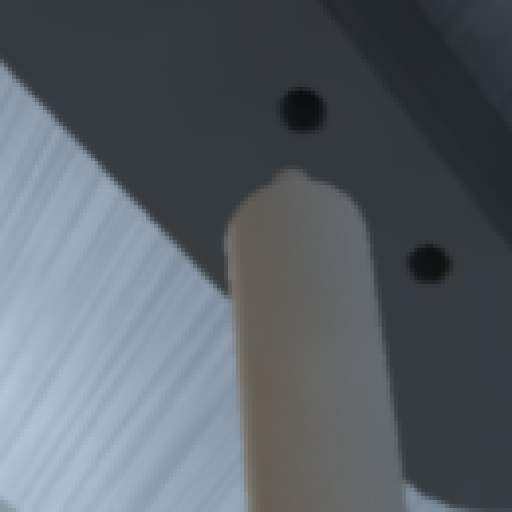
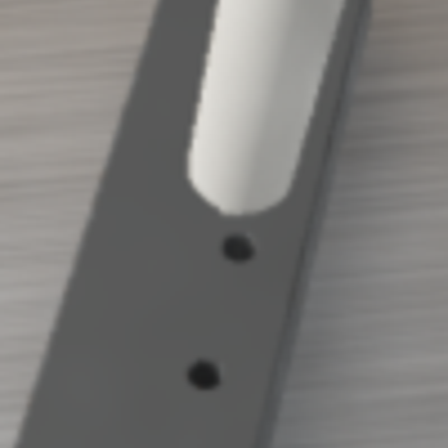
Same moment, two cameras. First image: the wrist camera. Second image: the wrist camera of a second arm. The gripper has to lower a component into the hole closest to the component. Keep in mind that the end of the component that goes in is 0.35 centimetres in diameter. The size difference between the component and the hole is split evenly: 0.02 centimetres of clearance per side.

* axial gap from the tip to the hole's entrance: 0.0086 m
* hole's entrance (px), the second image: [238, 247]
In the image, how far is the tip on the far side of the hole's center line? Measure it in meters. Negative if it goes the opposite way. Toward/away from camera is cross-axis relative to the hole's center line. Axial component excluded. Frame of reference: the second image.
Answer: -0.0007
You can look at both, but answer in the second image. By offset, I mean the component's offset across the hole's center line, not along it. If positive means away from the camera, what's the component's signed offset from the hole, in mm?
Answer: -0.7 mm
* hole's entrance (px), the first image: [302, 110]
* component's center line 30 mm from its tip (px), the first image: [320, 454]
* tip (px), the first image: [291, 188]
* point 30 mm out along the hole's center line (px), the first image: [261, 357]
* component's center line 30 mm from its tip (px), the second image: [273, 30]
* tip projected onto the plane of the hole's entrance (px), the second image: [231, 252]
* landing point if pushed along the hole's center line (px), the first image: [302, 123]
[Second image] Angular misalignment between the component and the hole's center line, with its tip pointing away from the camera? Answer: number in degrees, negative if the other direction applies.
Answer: 7.5
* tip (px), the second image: [232, 202]
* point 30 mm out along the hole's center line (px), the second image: [246, 56]
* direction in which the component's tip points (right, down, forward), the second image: [-0.10, 0.38, 0.92]
